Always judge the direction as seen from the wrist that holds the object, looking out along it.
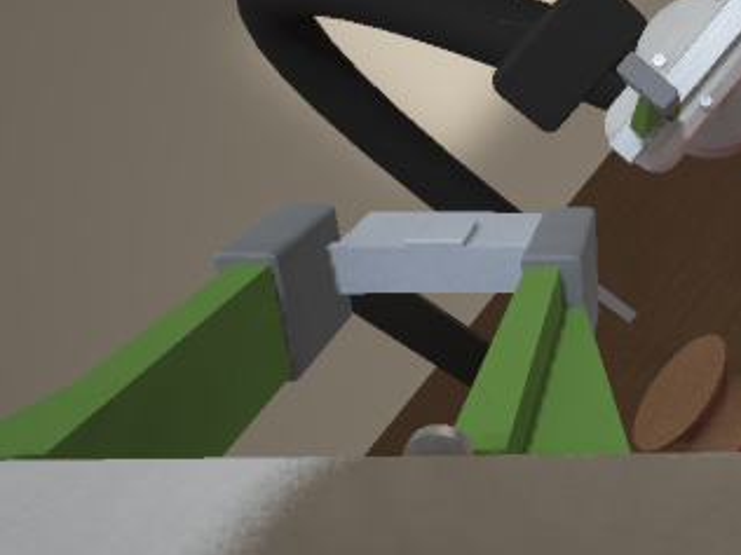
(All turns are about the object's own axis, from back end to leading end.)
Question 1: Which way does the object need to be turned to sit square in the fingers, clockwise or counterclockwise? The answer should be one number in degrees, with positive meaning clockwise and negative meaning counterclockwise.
0.0
